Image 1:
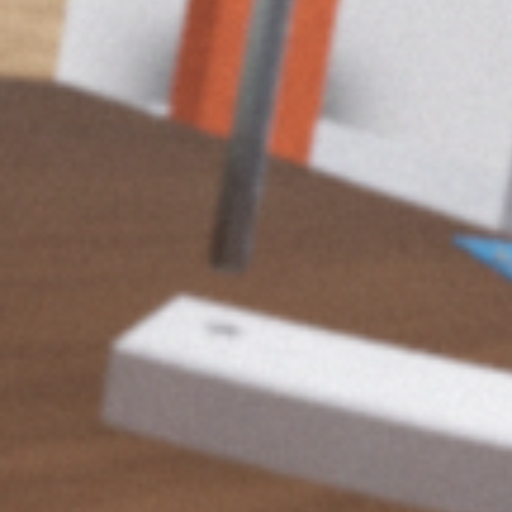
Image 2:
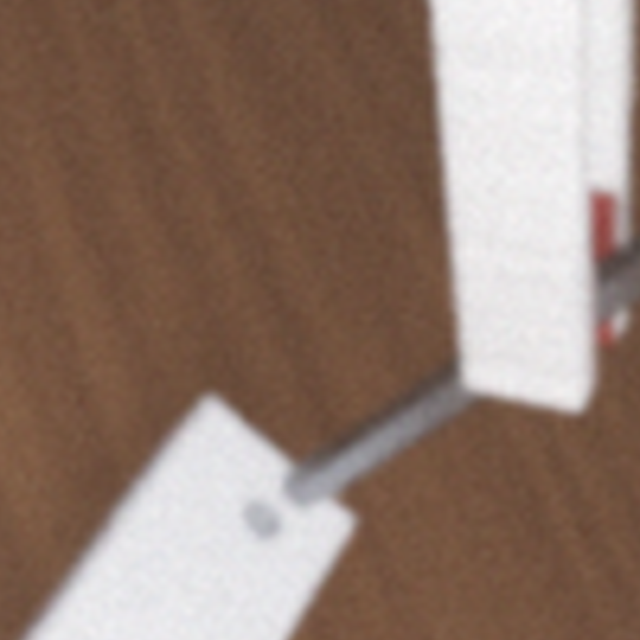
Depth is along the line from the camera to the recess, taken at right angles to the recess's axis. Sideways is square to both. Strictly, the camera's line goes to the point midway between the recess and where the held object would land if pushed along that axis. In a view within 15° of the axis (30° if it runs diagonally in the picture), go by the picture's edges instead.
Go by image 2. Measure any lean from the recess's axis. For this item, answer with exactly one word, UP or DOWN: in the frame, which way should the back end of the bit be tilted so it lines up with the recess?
UP
